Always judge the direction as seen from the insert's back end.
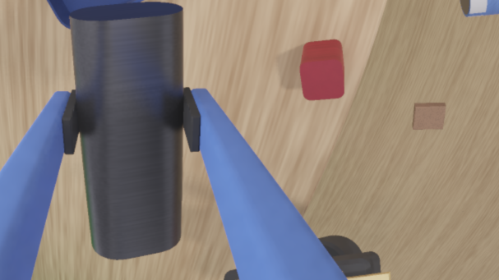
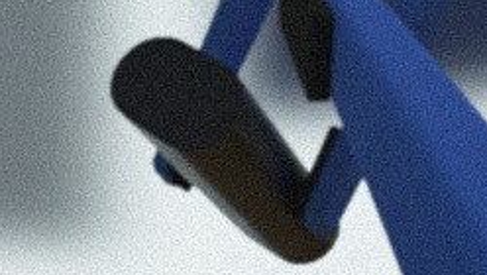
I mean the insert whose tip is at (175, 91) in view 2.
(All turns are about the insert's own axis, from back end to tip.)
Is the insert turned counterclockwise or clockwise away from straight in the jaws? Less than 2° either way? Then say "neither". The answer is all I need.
counterclockwise
